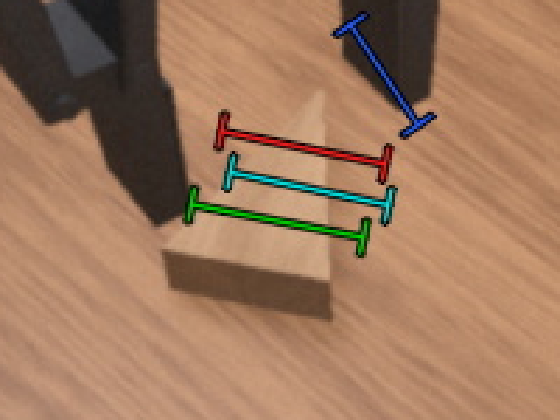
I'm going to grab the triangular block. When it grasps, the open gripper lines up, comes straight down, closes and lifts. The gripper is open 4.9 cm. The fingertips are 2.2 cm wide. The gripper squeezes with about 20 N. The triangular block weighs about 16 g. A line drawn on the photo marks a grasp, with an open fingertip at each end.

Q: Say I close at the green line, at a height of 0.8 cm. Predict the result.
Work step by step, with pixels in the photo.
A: Open fingertips: [191, 204] and [363, 237]
Way in: clear.
The fingers overlap it by 0.8 cm from their tips.
Width at the pads: 3.6 cm
Once gripped, the pads press on it about 20° from head-on.
Weight: about 16 g
Center of mass: [274, 222], 0.0 cm horizontally from the middle of where it's gripped
The pads can hold that.
Answer: It's held firmly, and lifts cleanly.
